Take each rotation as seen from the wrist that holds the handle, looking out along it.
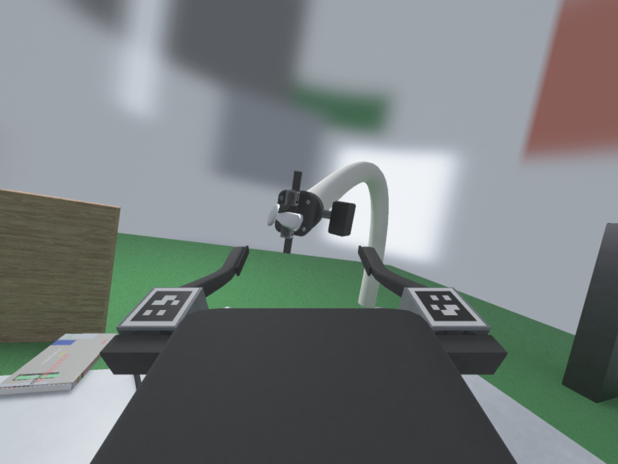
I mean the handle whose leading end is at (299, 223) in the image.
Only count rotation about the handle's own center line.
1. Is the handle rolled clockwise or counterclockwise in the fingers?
Counterclockwise
